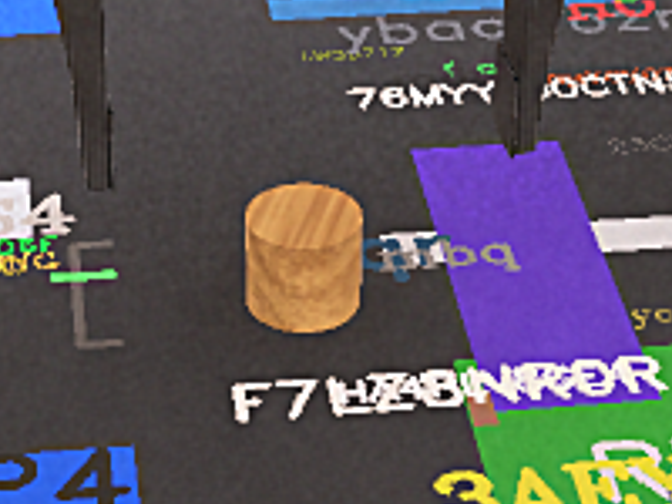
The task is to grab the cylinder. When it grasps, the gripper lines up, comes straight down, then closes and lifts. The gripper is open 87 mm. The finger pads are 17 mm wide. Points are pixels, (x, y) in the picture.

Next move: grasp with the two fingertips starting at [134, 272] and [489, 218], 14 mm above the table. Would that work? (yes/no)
yes
